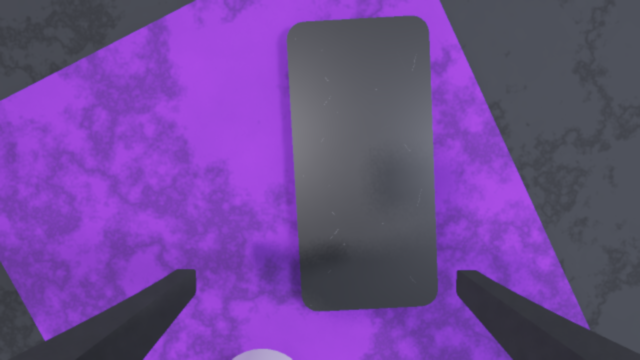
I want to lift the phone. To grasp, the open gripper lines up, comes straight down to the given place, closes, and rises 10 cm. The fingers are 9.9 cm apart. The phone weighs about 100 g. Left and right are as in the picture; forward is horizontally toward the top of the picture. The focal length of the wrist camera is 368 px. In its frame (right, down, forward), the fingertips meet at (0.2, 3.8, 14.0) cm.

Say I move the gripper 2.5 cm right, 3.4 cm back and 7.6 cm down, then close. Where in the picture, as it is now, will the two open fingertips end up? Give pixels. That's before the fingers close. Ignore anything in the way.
(283, 293) and (449, 294)

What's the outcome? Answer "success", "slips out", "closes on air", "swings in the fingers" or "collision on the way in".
success
